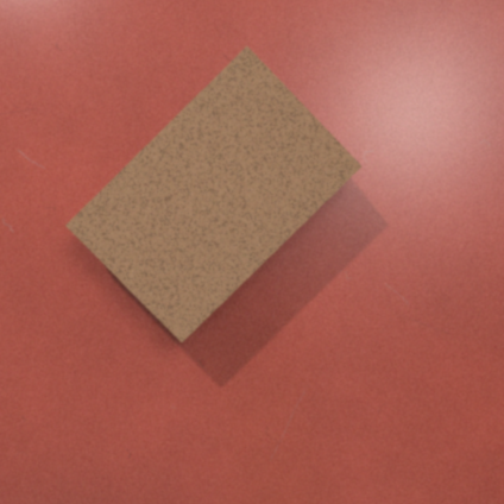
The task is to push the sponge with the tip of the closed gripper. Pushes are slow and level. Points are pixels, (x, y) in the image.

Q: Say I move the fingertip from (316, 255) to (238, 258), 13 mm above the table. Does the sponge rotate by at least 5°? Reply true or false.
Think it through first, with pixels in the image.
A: In the image, it goes mostly left.
The center of mass is at (215, 199).
The push's line passes below the center of mass.
Pushing left, below the center of mass, turns it clockwise.
Answer: true
